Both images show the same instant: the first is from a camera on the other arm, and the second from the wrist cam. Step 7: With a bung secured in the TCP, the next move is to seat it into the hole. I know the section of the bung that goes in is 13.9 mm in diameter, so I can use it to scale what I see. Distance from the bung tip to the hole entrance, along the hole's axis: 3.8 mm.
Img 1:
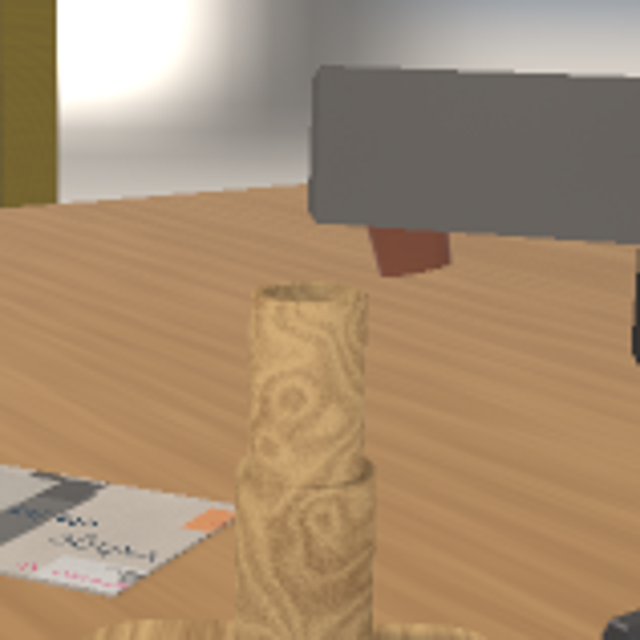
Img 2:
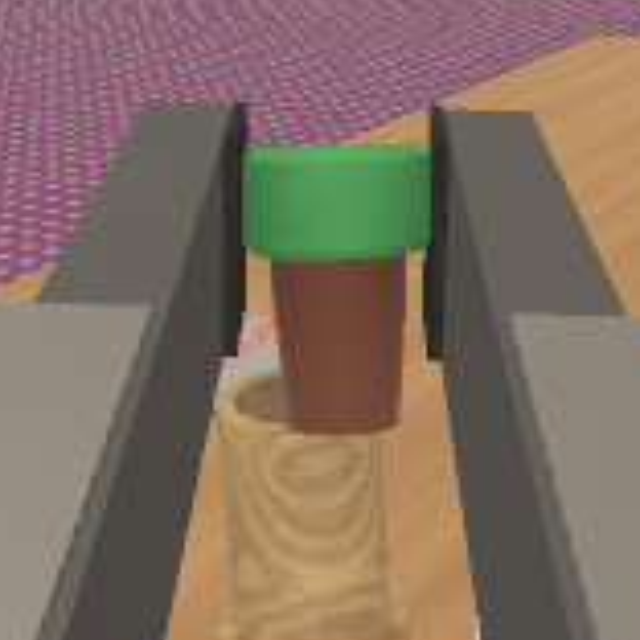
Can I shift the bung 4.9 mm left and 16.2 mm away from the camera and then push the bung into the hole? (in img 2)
No. Tilt the bung's upper end 13 deg toward the camera, pivoting on its bottom. Then make that move, and push it straight in.
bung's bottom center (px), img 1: (416, 270)
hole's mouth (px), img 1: (308, 292)
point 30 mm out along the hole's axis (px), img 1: (311, 102)
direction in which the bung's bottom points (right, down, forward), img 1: [0.19, 0.98, 0.04]
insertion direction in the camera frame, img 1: [-0.02, 0.99, 0.14]
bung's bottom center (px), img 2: (343, 423)
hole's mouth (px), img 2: (296, 397)
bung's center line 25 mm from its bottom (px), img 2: (335, 181)
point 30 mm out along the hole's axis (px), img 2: (278, 141)
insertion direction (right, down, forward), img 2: [0.05, 0.96, 0.27]
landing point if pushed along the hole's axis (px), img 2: (345, 457)
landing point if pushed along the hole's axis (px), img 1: (415, 294)

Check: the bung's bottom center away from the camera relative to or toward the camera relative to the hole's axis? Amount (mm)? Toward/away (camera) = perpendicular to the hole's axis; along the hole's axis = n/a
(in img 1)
away, 0.5 mm
